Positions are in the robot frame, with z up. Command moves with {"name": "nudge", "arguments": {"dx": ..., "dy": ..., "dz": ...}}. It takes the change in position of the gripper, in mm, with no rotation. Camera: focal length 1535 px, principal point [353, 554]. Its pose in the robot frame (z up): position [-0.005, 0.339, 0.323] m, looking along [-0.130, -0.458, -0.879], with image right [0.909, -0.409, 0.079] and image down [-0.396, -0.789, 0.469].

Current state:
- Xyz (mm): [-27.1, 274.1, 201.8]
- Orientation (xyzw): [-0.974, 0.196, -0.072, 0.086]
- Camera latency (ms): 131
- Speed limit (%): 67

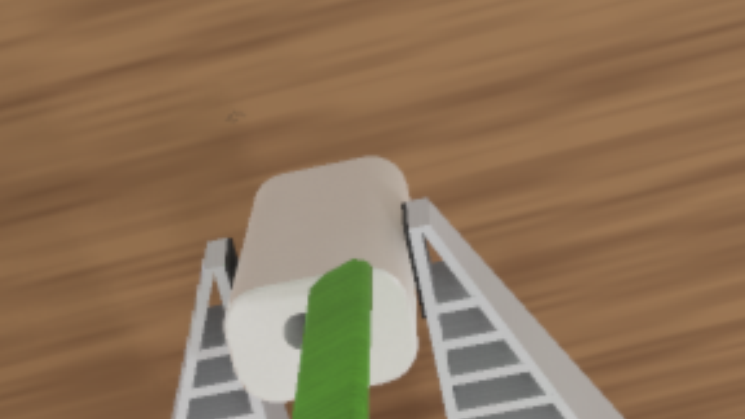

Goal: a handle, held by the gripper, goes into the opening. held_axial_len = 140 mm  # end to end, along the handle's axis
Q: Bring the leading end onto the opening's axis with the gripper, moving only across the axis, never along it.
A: {"name": "nudge", "arguments": {"dx": -5.6, "dy": -6.5, "dz": -0.6}}
